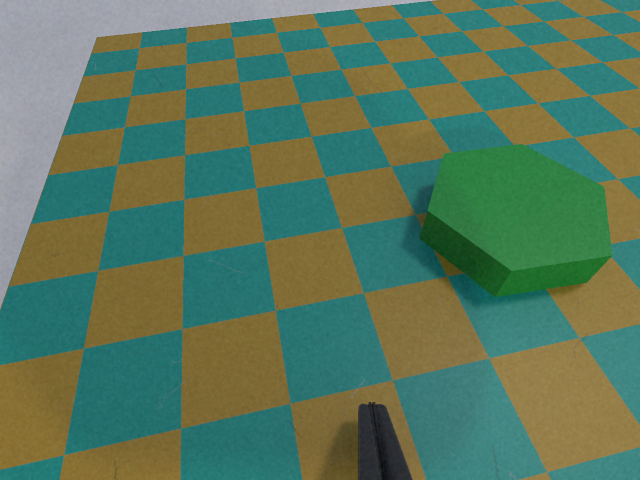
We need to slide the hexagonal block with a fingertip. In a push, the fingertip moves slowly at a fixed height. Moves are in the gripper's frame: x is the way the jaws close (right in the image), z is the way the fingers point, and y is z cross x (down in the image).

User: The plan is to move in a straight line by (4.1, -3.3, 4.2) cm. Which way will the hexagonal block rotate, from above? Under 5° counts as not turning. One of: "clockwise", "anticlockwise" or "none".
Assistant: none
